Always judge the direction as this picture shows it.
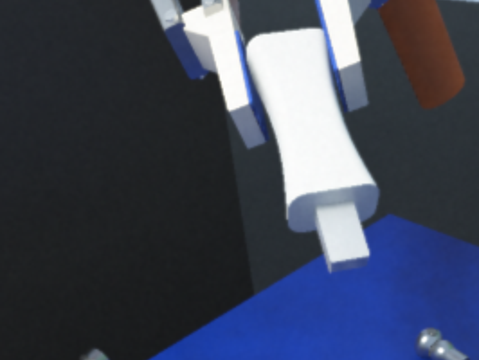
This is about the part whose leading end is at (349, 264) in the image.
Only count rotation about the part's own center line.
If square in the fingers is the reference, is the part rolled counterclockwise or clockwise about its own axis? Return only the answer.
clockwise
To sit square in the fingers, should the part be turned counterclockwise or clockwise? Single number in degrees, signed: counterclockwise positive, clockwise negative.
17.3
